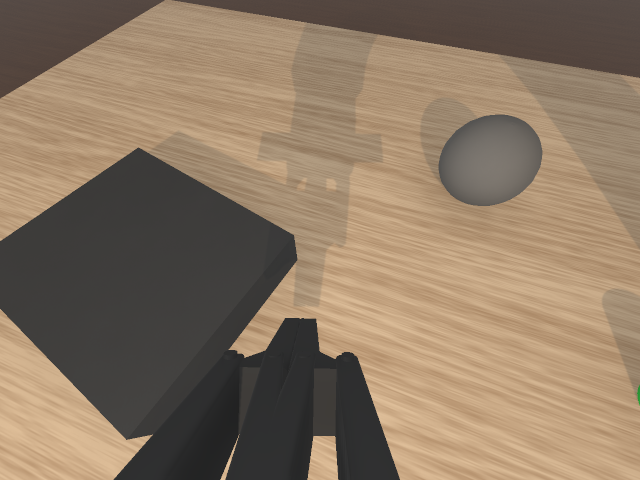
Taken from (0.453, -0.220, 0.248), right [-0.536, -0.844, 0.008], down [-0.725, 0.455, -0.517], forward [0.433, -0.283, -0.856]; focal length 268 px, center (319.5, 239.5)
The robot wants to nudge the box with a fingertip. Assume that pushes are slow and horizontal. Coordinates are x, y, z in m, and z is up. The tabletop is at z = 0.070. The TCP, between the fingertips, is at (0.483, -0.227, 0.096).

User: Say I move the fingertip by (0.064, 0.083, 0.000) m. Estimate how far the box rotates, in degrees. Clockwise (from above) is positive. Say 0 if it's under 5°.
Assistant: 24

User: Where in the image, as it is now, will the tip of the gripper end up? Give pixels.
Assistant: (113, 320)

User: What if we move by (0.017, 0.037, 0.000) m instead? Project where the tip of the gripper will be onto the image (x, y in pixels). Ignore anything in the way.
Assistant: (224, 348)

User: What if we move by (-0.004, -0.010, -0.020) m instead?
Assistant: (318, 341)

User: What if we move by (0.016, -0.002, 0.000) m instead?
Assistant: (289, 312)
